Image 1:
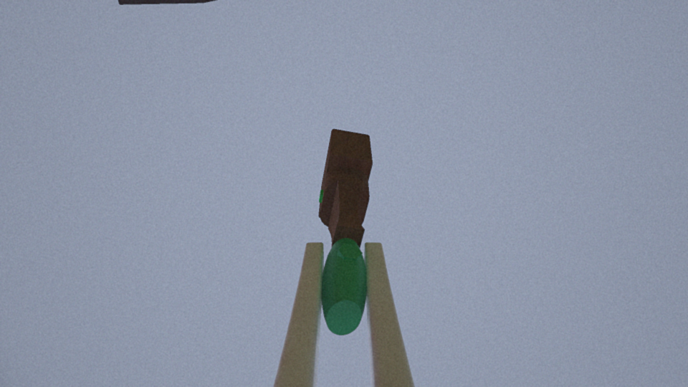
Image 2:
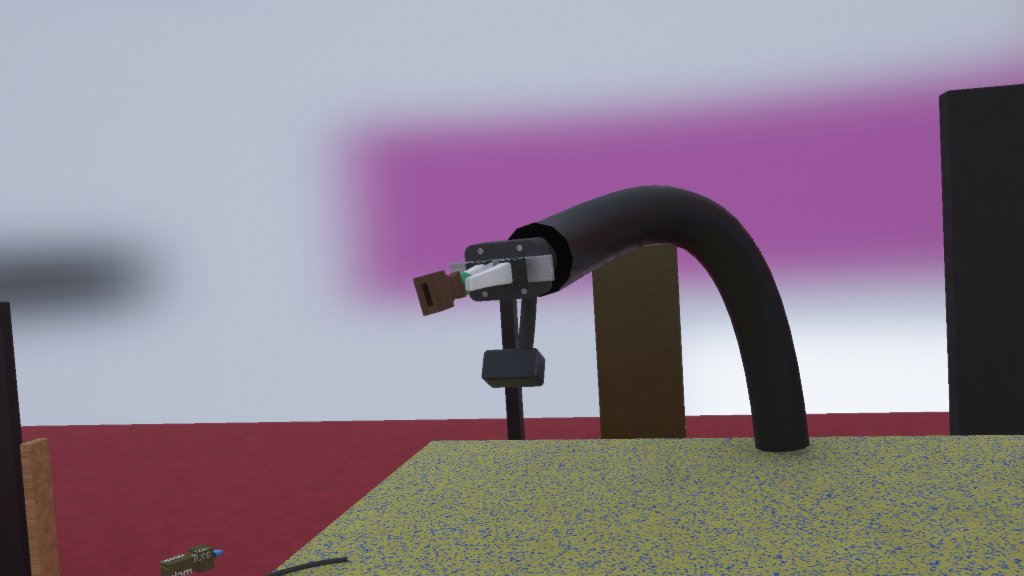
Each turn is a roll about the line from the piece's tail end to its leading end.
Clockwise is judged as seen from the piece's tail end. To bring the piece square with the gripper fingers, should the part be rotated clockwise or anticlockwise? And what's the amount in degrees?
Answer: anticlockwise, 11 degrees
